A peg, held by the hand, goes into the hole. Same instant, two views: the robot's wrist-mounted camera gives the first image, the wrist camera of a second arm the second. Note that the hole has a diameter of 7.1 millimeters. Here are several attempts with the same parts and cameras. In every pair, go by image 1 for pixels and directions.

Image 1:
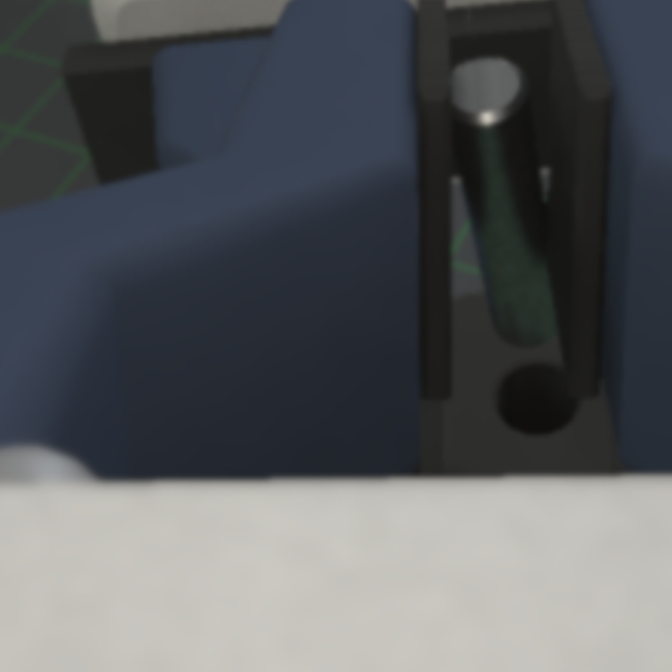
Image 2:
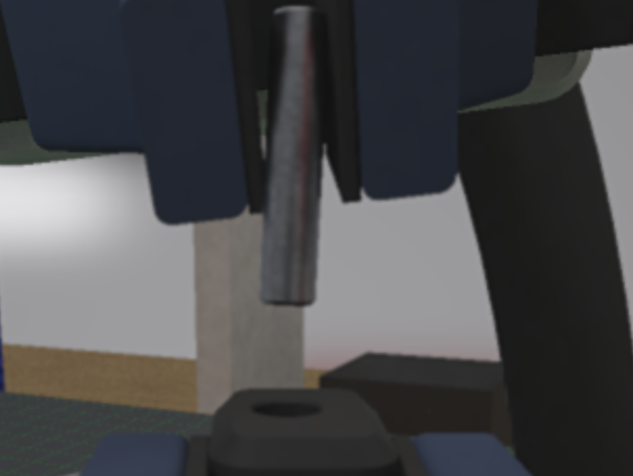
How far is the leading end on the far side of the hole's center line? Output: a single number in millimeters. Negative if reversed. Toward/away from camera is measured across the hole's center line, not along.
0
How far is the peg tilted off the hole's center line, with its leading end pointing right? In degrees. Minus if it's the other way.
2.3
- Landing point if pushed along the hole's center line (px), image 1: (537, 398)

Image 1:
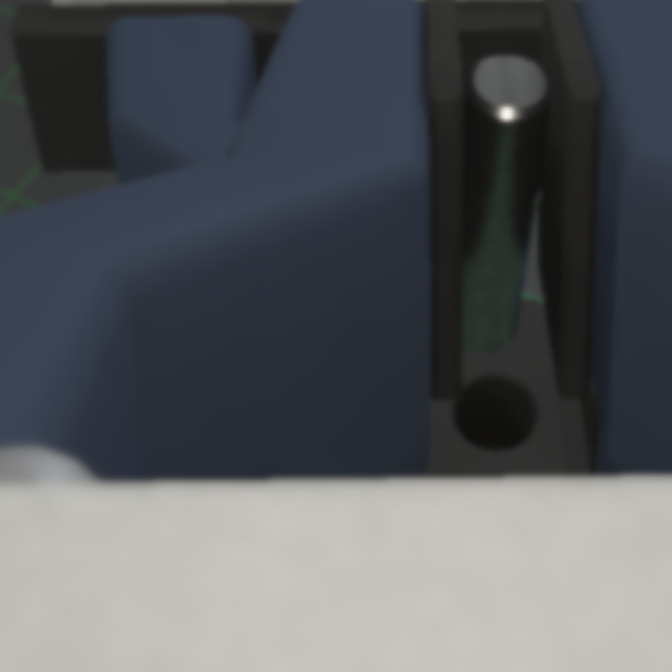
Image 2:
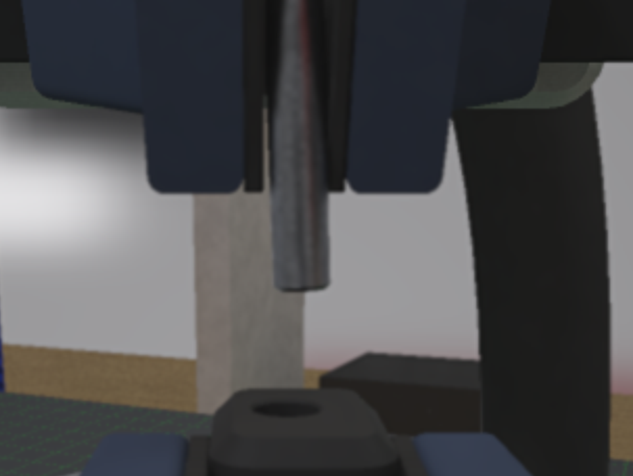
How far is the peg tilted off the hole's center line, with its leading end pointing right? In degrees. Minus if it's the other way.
-2.7
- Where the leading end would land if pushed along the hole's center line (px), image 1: (478, 411)
